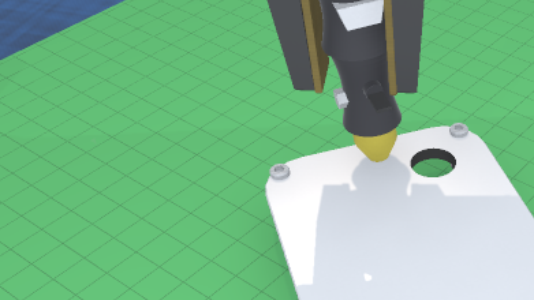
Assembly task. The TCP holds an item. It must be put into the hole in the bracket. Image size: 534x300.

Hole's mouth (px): (433, 162)
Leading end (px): (378, 155)
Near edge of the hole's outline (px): (434, 177)

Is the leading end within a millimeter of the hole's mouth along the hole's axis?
Yes
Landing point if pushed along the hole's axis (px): (378, 157)
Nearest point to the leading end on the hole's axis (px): (433, 160)
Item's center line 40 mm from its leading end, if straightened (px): (363, 22)

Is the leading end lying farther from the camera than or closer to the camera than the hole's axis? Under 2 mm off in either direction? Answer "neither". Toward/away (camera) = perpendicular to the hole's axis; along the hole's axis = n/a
Farther

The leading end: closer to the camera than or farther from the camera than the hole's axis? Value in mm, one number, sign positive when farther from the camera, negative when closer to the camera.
+3.9

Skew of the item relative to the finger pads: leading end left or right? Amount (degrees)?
Right, 4°
